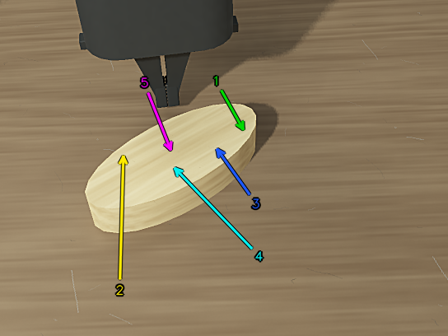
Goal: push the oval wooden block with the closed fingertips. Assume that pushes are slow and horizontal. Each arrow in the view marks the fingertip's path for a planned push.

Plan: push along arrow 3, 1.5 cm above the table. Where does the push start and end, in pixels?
From [249, 194] to [217, 149]

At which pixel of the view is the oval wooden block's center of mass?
[176, 164]

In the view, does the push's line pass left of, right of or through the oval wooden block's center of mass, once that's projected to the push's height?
Right of it

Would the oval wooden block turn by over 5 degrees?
Yes.
